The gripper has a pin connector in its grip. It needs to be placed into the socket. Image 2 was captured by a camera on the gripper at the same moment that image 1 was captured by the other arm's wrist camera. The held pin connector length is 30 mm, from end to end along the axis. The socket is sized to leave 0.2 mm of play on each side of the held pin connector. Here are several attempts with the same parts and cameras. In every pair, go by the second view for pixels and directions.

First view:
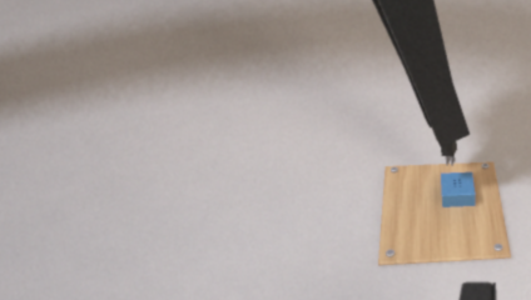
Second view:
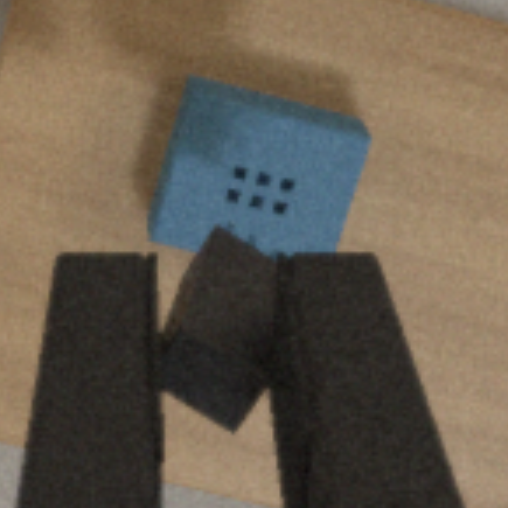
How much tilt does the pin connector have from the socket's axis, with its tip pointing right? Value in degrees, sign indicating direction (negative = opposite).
10.5

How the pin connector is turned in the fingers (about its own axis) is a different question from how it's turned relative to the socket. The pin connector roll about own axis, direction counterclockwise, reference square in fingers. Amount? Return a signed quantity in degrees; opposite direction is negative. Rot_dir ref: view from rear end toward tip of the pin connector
-30.1

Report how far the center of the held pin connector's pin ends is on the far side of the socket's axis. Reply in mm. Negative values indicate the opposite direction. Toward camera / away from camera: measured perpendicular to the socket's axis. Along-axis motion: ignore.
2
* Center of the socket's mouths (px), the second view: (259, 190)
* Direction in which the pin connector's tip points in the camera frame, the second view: [0.18, -0.28, 0.94]
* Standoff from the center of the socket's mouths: 11 mm

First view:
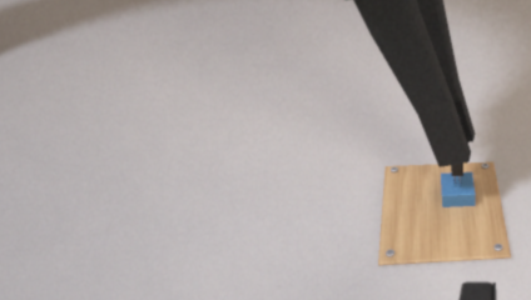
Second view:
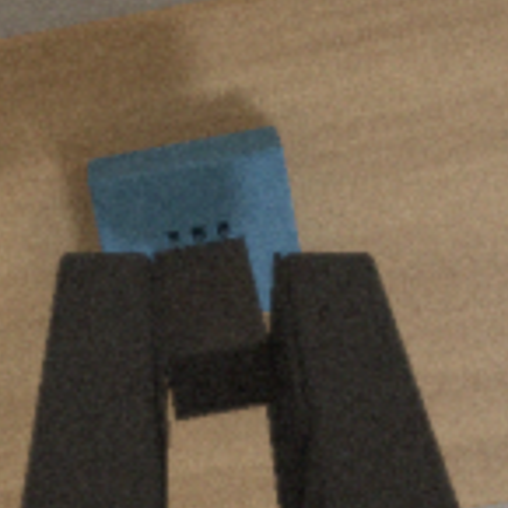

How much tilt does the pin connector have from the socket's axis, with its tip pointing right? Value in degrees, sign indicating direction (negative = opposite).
0.0

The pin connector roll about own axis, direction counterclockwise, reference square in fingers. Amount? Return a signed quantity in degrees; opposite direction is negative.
10.9

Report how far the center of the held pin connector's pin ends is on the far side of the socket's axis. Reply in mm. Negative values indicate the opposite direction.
0
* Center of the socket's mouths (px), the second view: (200, 245)
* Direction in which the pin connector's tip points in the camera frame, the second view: [0.00, -0.28, 0.96]
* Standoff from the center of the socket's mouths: 1 mm

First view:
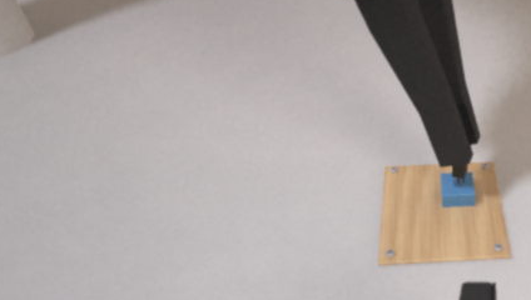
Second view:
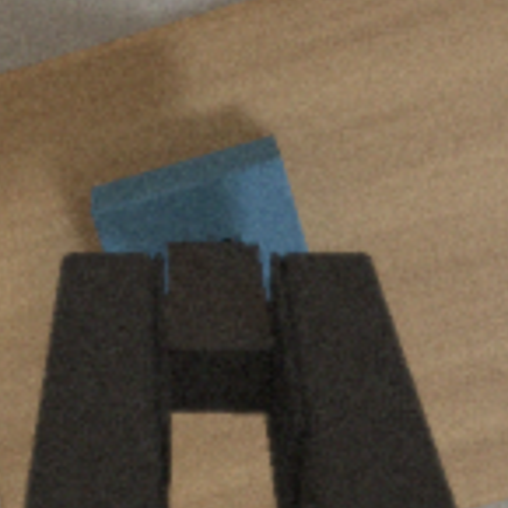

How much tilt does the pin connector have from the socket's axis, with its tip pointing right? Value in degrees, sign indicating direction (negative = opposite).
2.3

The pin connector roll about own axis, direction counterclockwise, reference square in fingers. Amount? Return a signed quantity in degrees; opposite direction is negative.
0.0

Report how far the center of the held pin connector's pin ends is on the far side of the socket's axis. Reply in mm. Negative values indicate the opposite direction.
-2
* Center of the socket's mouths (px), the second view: (209, 263)
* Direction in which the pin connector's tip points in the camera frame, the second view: [0.04, -0.28, 0.96]
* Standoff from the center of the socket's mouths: 0 mm

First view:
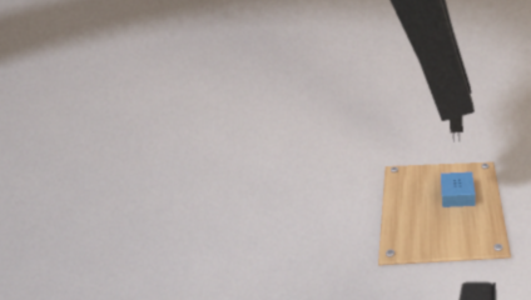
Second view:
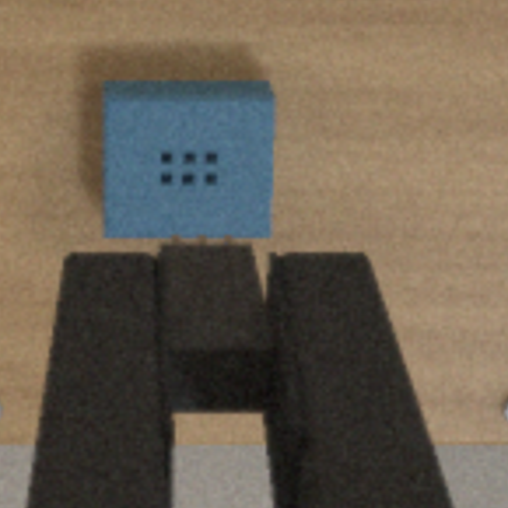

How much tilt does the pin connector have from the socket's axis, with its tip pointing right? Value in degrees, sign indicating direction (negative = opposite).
0.0

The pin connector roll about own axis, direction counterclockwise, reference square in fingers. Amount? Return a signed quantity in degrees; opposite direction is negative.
0.0

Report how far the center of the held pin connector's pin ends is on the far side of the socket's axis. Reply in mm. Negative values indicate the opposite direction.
0
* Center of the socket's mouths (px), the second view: (188, 168)
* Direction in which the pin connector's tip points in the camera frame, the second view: [0.00, -0.28, 0.96]
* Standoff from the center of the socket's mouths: 27 mm

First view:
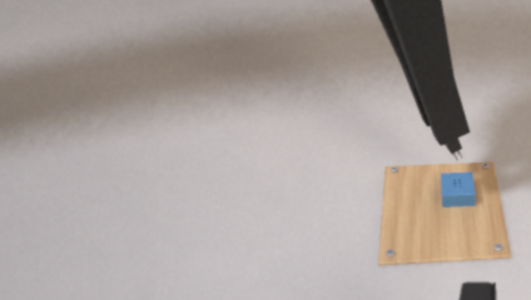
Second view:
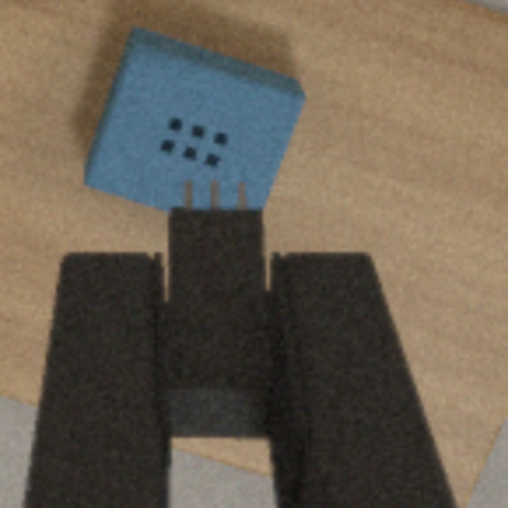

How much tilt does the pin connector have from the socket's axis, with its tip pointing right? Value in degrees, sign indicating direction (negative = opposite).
5.5

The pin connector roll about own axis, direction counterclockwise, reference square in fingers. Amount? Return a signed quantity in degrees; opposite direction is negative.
0.4
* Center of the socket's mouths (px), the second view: (194, 142)
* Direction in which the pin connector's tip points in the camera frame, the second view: [0.05, -0.56, 0.82]
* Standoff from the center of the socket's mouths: 17 mm

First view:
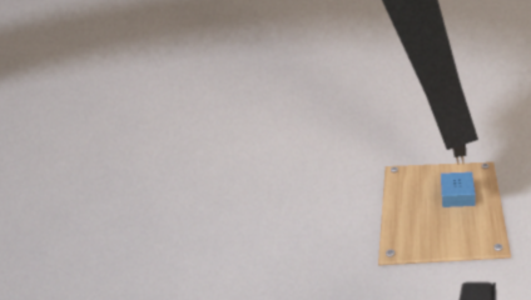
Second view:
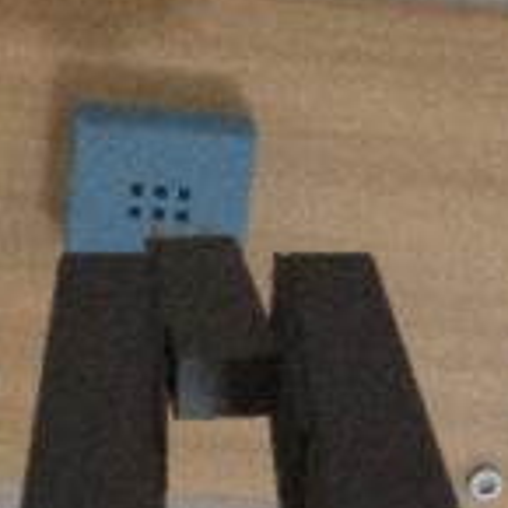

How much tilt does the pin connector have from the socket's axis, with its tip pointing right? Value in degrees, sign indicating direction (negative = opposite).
-4.8

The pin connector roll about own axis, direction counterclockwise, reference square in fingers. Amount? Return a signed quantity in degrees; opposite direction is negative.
-0.2

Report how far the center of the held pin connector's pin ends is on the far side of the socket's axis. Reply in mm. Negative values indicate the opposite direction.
-1
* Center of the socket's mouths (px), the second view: (159, 203)
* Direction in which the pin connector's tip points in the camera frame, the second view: [-0.09, -0.34, 0.94]
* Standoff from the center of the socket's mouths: 15 mm
